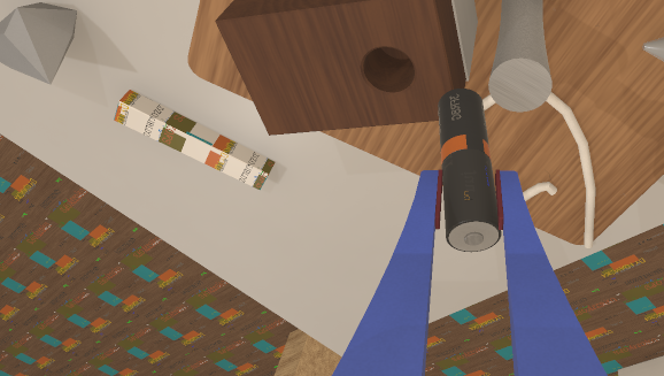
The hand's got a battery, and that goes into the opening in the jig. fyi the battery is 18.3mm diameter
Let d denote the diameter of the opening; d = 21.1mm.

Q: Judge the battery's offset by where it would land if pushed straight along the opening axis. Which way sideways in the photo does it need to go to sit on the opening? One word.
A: left
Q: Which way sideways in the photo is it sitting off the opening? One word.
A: right
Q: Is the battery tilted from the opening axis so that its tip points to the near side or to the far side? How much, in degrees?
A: Near side, 5°
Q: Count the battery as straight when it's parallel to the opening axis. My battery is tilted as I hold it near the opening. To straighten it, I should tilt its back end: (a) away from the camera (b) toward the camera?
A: b
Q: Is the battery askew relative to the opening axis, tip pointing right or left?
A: Left
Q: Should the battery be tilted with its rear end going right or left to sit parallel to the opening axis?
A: Left
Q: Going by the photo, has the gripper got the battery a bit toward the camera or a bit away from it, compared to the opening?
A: A bit away from the camera, 2.9 mm.
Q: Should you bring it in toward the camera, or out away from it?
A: In toward the camera
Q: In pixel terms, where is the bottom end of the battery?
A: (460, 105)
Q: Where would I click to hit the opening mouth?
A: (388, 71)
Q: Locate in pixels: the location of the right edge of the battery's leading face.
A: (482, 108)
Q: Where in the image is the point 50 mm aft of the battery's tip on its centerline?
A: (470, 201)
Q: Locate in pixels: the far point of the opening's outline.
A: (384, 92)
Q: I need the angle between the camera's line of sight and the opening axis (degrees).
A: 33°
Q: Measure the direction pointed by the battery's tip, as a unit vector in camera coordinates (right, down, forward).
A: [-0.06, -0.74, 0.68]
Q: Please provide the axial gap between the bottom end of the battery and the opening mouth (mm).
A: 5.6 mm
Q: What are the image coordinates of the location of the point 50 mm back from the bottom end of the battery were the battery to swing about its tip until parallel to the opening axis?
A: (446, 188)
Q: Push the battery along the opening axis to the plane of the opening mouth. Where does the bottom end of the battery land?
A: (461, 97)
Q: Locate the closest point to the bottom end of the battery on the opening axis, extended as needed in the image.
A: (385, 79)
